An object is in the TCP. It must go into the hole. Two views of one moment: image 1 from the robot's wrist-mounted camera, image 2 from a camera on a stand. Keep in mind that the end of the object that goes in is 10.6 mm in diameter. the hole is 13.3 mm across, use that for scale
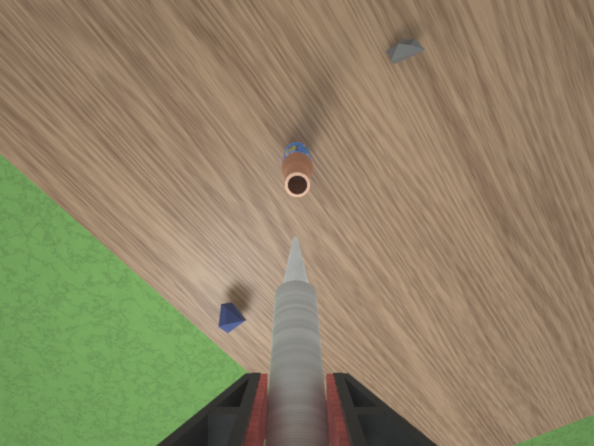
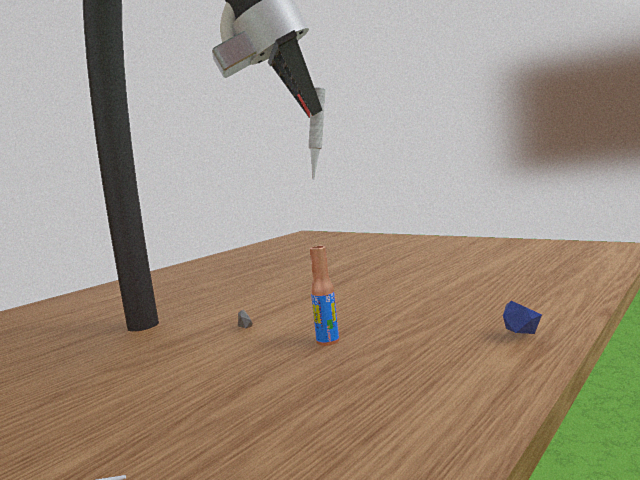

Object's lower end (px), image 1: (295,238)
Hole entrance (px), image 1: (297,185)
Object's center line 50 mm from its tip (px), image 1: (296,334)
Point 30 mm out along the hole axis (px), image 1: (297,199)
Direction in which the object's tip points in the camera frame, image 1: [-0.01, -0.55, 0.84]
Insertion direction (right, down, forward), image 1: [0.00, -0.40, 0.92]
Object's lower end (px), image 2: (313,179)
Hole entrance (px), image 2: (317,247)
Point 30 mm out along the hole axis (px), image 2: (314,220)
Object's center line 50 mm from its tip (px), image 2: (316,132)
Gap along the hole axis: 74.2 mm
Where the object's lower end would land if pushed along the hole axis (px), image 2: (320,247)
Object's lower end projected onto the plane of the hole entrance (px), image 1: (295,189)
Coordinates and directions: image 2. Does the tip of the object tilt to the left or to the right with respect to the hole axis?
Left
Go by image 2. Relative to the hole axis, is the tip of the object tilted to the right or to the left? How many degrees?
Left, 10°
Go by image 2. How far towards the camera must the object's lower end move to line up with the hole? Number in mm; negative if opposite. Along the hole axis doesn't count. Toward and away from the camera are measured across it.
-0.8
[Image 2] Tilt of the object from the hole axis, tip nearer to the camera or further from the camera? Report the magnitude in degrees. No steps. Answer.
Nearer, 2°
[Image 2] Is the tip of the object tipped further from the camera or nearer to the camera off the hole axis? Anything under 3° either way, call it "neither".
neither
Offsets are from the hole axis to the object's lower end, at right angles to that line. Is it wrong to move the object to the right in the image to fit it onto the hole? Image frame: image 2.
Yes
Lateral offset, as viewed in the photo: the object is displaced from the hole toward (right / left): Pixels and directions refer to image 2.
Right
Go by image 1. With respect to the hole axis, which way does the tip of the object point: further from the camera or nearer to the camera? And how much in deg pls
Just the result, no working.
Nearer, 10°
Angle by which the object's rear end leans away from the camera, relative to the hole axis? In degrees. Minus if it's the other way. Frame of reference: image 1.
10
